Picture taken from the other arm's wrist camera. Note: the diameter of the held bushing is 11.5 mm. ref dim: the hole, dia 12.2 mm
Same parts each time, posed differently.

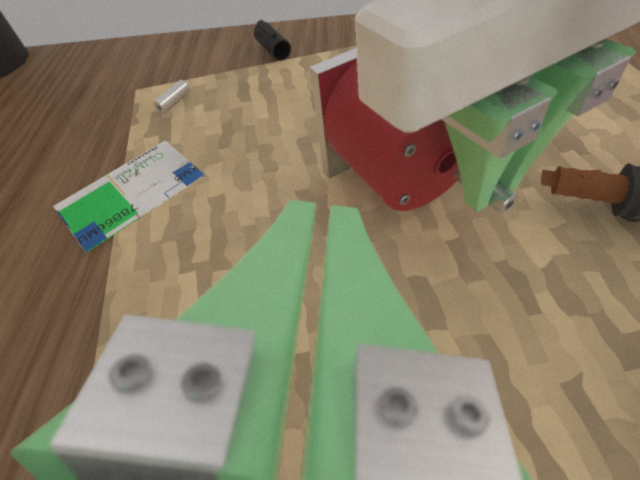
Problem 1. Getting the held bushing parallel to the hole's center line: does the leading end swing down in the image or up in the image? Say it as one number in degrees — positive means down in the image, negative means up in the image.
-2
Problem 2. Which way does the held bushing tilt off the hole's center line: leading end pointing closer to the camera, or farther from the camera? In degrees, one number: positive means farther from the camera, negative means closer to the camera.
-1
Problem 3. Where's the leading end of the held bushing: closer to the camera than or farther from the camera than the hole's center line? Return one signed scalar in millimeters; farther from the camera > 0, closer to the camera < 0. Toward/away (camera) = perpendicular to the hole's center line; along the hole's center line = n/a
1.6
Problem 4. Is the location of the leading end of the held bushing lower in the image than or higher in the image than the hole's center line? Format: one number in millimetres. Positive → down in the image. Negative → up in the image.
-1.9
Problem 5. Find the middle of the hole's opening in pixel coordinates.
(448, 163)
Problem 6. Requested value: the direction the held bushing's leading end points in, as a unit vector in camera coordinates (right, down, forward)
[-0.53, -0.65, 0.55]

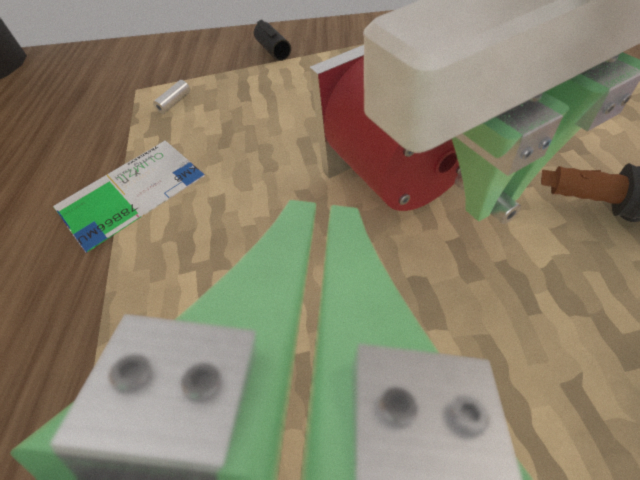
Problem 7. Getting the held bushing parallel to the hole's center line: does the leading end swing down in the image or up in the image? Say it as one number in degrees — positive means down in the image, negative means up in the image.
0
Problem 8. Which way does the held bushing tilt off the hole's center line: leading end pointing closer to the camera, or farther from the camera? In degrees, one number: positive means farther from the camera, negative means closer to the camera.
0
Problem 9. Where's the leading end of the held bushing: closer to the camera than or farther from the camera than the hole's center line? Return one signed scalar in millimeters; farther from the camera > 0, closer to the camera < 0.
0.0
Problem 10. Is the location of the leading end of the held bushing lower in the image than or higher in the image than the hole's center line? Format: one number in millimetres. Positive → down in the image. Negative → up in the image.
0.0
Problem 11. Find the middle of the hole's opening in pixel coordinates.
(448, 163)
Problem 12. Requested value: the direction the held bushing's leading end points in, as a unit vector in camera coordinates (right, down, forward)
[-0.50, -0.66, 0.55]

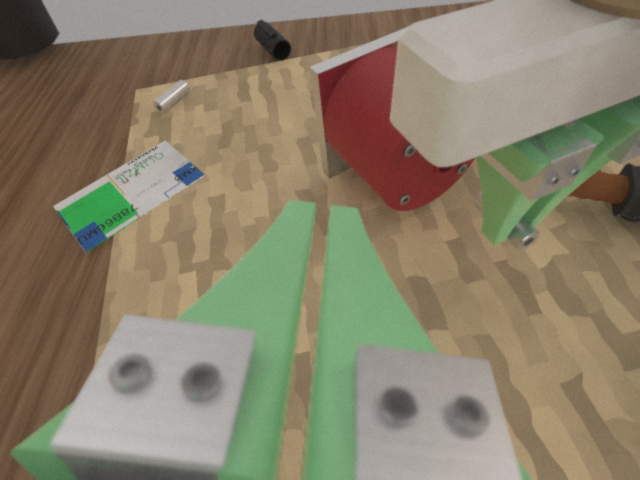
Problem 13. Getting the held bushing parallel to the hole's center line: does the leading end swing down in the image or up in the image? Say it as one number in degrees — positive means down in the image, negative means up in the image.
4
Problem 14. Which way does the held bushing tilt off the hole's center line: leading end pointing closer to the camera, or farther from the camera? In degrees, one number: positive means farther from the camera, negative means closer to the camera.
4
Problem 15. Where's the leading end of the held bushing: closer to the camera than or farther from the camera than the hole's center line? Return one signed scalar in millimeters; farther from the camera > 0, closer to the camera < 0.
2.5
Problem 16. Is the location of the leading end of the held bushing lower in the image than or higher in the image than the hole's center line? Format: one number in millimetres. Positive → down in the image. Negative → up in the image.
1.9
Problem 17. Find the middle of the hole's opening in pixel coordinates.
(448, 163)
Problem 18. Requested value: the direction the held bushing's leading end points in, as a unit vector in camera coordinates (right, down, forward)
[-0.41, -0.70, 0.58]

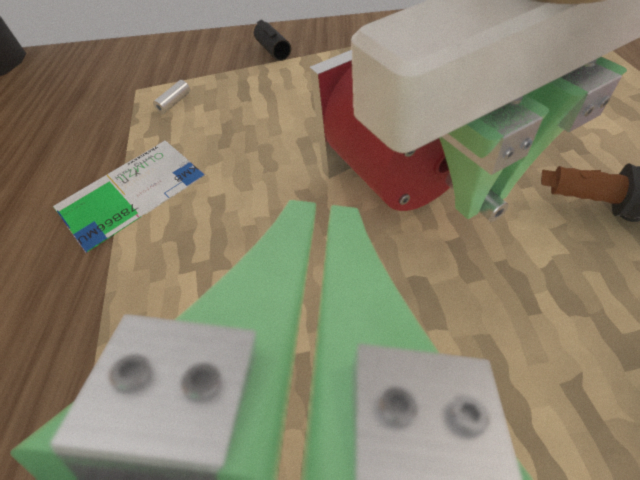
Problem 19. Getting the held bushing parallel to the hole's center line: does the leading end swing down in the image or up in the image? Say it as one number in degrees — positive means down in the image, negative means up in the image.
0
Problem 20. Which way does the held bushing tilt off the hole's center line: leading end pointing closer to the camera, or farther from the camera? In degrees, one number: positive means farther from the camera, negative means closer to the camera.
0
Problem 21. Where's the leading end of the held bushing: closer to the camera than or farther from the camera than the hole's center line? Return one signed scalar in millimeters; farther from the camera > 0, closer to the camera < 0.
3.0
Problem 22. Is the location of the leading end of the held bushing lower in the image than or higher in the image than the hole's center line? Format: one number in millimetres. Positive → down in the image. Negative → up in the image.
2.7
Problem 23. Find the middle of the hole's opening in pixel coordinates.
(448, 163)
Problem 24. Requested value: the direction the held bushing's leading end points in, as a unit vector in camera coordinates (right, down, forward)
[-0.50, -0.66, 0.55]

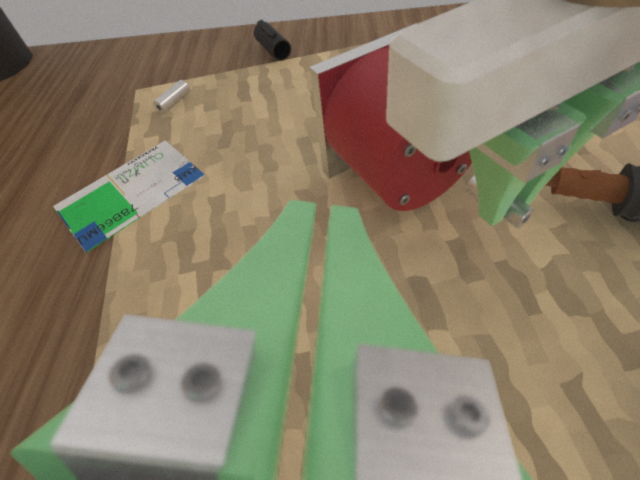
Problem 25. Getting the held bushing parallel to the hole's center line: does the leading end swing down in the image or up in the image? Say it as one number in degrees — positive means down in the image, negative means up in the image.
-4
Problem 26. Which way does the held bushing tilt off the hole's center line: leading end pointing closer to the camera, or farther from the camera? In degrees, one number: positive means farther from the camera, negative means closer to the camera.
-5
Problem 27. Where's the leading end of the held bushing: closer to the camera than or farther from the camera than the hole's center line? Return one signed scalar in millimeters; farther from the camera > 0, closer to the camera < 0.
4.9
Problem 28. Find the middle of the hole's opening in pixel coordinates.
(448, 163)
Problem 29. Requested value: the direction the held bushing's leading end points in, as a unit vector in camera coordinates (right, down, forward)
[-0.59, -0.63, 0.51]

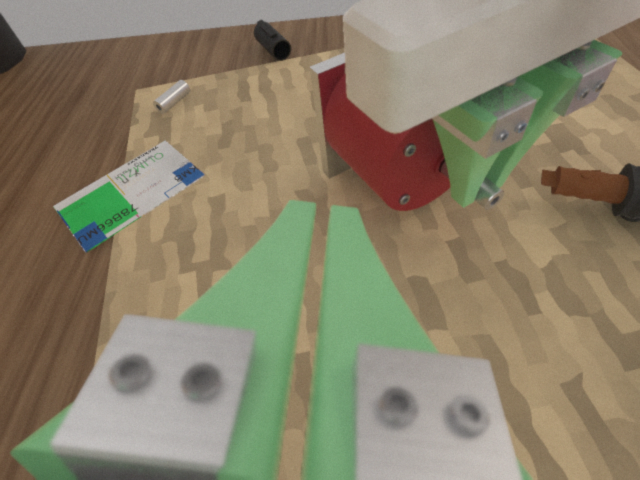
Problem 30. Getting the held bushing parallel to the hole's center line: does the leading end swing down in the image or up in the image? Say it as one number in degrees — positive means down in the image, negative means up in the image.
0
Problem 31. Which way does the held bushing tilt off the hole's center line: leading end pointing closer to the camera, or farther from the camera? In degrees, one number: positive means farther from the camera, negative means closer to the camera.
0
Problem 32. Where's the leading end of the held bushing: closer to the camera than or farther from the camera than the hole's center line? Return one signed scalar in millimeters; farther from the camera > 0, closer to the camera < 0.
0.1
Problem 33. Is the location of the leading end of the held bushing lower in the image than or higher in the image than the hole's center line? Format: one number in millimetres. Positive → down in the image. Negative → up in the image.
-0.1
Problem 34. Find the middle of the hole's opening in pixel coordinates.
(448, 163)
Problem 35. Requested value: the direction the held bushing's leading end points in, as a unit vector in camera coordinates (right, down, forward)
[-0.50, -0.66, 0.56]

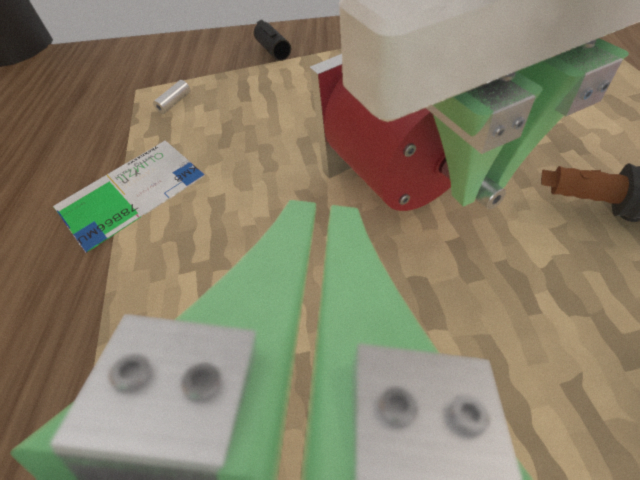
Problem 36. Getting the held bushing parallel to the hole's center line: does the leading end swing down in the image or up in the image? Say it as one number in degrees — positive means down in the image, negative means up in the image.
-2
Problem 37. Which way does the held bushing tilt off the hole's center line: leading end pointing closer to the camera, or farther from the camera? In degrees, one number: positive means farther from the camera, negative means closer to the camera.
3
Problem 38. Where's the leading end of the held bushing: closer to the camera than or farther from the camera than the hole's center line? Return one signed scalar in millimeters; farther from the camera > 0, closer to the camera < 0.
-0.3
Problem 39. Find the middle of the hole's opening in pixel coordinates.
(448, 163)
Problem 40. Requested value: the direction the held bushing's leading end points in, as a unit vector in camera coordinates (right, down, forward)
[-0.49, -0.63, 0.60]

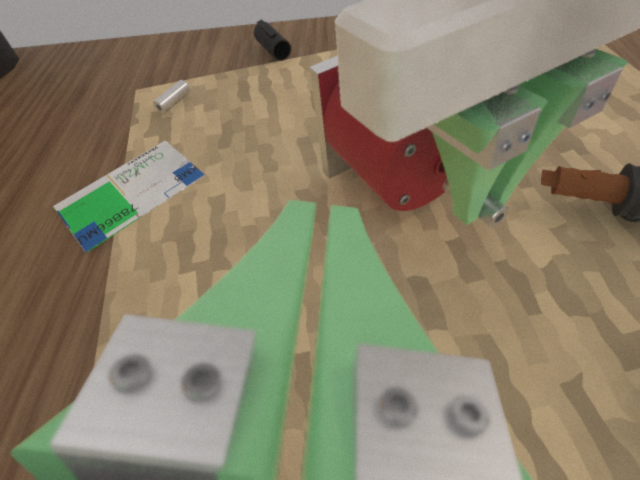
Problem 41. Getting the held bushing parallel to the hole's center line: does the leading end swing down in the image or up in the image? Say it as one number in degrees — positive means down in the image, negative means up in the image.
-2
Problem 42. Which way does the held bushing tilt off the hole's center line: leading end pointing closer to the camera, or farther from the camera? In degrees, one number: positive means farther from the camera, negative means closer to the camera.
3
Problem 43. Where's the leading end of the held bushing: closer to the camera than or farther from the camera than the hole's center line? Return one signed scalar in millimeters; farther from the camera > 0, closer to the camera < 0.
-4.4
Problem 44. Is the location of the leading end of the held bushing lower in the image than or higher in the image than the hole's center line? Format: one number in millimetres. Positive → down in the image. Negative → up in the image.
5.4
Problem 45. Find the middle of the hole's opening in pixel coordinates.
(448, 163)
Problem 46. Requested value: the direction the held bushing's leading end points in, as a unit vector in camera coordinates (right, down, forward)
[-0.50, -0.63, 0.60]
